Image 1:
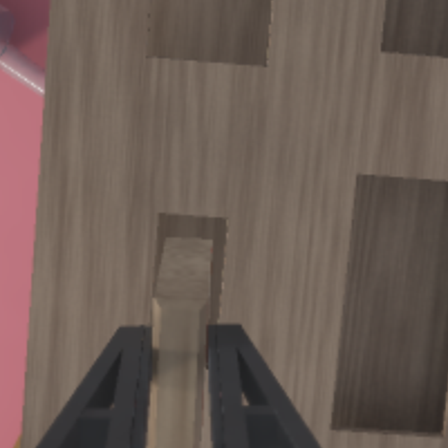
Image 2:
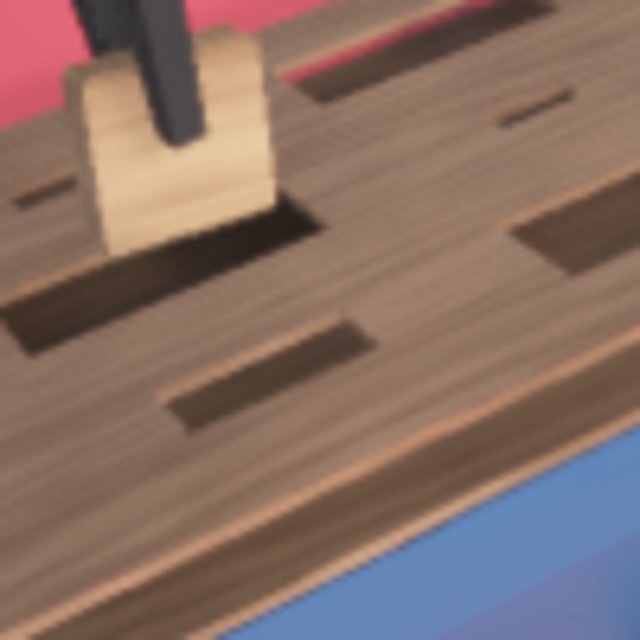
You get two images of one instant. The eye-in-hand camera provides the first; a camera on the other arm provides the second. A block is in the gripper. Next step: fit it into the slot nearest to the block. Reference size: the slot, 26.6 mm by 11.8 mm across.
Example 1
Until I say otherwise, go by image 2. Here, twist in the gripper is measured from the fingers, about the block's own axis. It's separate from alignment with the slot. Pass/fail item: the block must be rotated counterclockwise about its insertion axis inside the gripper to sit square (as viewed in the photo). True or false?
True
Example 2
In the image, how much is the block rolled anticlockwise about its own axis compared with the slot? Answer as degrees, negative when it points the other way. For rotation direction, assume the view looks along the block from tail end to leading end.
2.2
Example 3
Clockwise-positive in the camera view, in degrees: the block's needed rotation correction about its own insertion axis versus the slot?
2.2°
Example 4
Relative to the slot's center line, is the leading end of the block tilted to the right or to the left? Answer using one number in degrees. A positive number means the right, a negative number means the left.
-7.1
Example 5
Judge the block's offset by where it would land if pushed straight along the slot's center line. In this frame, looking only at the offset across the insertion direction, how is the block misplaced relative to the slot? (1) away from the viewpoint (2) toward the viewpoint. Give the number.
2
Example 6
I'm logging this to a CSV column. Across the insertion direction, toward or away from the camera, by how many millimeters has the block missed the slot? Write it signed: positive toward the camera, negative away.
2.1
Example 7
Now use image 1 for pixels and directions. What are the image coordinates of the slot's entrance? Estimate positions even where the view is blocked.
(187, 292)
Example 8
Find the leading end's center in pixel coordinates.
(186, 304)
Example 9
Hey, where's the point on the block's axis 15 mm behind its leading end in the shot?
(180, 352)
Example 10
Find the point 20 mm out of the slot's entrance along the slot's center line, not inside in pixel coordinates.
(186, 333)
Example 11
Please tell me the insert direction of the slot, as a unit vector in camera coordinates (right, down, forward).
[-0.03, -0.12, 0.99]
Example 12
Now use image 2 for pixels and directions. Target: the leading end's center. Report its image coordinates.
(182, 225)
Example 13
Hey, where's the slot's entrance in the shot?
(268, 369)
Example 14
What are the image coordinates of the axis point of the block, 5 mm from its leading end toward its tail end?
(177, 188)
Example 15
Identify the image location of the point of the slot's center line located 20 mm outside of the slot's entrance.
(230, 232)
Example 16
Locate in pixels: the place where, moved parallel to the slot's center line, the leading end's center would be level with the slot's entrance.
(229, 389)
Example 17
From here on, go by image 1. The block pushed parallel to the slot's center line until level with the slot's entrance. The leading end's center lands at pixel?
(186, 260)
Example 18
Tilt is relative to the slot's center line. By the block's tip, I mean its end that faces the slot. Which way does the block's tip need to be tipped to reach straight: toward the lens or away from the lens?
Away from the lens, by 6.5°.
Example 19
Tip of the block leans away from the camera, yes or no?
No
